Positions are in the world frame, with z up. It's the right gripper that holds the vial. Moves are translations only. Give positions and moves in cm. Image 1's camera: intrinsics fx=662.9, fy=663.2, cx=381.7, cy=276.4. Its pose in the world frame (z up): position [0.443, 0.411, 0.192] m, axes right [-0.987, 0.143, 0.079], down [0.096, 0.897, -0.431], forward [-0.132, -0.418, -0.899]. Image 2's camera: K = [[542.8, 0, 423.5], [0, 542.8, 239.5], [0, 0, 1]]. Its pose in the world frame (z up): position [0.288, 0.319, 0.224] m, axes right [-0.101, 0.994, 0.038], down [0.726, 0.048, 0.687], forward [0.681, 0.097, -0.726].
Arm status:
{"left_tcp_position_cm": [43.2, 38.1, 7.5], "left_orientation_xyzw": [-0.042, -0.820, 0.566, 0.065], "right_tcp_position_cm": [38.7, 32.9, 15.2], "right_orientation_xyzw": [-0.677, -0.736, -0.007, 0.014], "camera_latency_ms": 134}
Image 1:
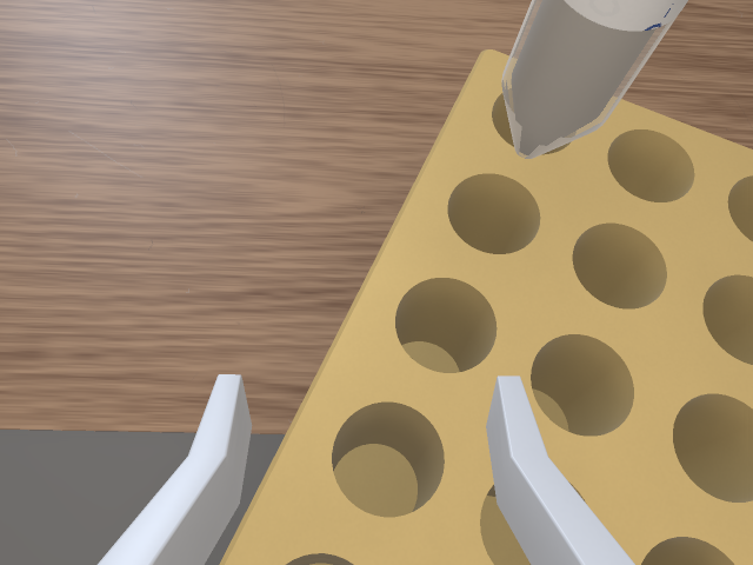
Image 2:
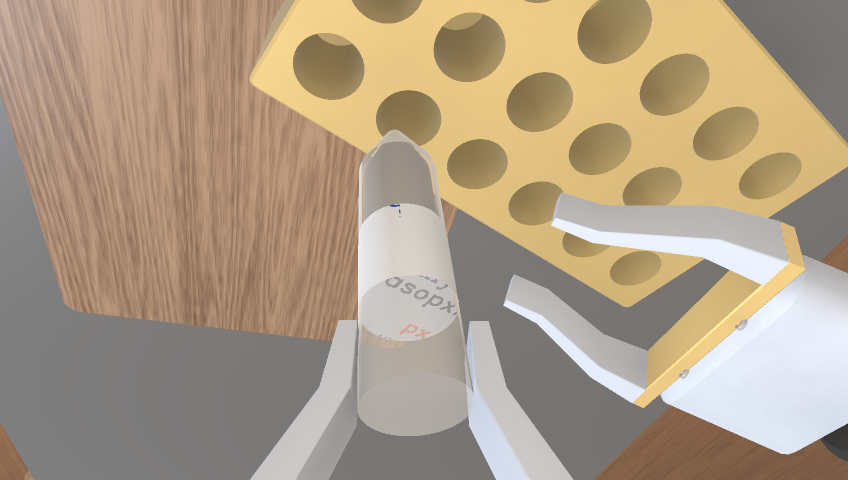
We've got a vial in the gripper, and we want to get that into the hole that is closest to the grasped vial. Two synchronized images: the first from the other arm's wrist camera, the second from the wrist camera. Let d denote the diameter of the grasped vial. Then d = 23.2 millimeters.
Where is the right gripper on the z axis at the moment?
15.2
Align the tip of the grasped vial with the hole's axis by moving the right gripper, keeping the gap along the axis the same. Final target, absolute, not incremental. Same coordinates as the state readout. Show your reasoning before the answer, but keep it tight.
Now at [38.7, 32.9, 15.2]
Move by [0.5, 0.5, 0.0]
x: 38.7 + 0.5 = 39.2
y: 32.9 + 0.5 = 33.4
z: 15.2 + 0.0 = 15.2
So: [39.2, 33.4, 15.2]
